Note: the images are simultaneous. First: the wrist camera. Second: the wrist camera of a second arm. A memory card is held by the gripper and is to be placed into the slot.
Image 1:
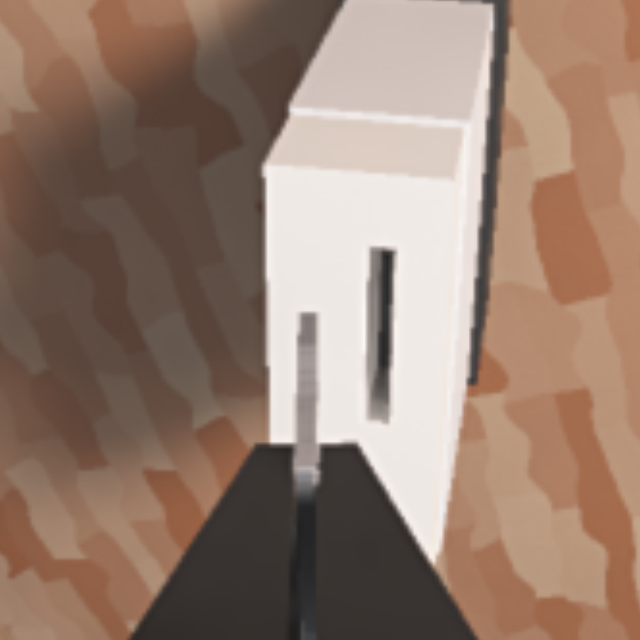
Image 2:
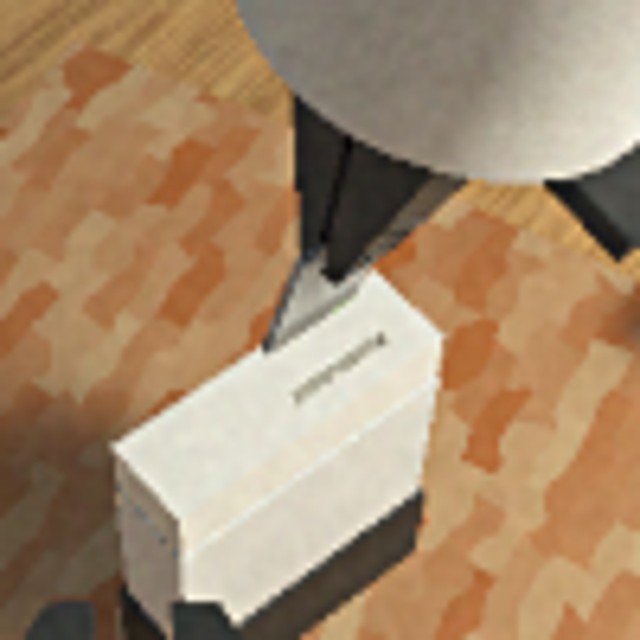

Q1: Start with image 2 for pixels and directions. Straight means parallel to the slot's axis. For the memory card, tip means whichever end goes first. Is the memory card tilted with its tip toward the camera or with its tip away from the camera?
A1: It's tilted 3° with its tip away from the camera.
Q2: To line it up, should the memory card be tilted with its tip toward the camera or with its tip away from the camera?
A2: Tilt it 3° with its tip toward the camera.
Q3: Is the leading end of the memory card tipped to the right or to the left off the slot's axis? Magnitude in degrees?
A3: 11° left
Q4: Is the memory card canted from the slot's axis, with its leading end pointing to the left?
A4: Yes
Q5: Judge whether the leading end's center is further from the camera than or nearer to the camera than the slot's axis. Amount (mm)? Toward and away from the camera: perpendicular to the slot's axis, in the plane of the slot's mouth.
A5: 2 mm further
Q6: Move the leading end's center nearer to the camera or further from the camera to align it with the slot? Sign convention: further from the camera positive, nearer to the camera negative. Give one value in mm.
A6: -2
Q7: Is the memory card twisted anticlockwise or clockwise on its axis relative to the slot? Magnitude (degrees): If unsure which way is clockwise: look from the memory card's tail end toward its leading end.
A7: 2° anticlockwise
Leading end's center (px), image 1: (310, 404)
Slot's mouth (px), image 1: (377, 340)
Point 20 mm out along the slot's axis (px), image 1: (351, 440)
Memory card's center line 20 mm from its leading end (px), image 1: (309, 502)
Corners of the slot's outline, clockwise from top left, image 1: (367, 248), (394, 250), (387, 425), (363, 422)
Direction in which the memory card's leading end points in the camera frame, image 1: [-0.02, -0.48, 0.88]
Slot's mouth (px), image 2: (337, 366)
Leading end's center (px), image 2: (308, 324)
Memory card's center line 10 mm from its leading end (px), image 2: (319, 297)
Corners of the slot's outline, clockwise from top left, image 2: (285, 393), (378, 330), (388, 339), (295, 403)
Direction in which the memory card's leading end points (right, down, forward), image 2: [-0.16, 0.42, 0.89]
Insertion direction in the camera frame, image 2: [0.02, 0.49, 0.87]
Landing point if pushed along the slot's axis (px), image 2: (306, 354)
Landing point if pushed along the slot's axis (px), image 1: (326, 356)
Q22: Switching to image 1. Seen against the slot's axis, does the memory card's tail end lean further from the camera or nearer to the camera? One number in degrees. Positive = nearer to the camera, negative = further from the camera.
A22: 8
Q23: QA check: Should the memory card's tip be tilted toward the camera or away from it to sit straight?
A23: The tip should be tilted 8° toward the camera.
